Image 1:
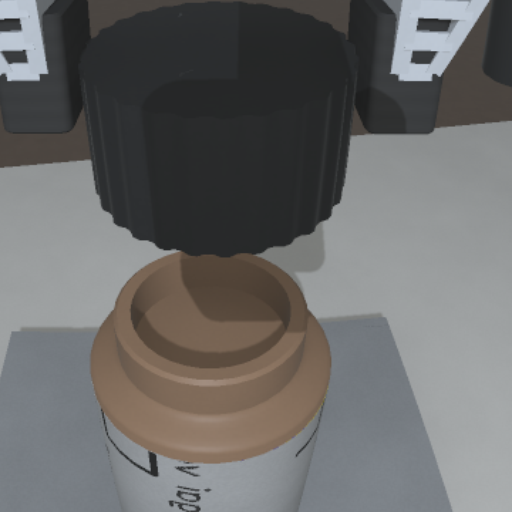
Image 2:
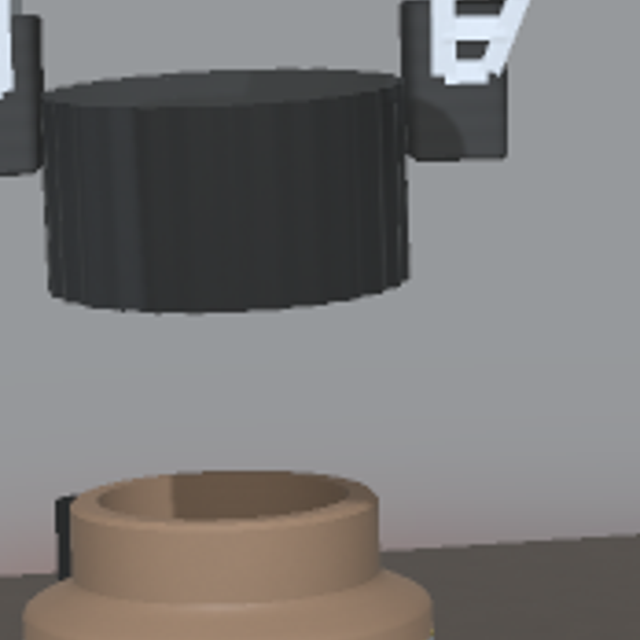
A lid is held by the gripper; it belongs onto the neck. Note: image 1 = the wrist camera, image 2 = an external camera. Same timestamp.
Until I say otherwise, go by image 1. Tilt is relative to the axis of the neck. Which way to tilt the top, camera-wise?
Away from the camera.
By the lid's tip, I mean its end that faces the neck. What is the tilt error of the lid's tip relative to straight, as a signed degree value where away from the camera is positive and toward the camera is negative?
+3°
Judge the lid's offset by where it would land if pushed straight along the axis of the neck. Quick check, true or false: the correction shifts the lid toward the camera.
True
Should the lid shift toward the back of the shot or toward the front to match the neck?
Toward the front
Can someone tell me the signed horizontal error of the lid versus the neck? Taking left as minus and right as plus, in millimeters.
+1.5 mm
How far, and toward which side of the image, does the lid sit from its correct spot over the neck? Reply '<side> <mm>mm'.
right 1.5mm
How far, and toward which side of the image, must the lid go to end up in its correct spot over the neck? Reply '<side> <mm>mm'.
left 1.5mm
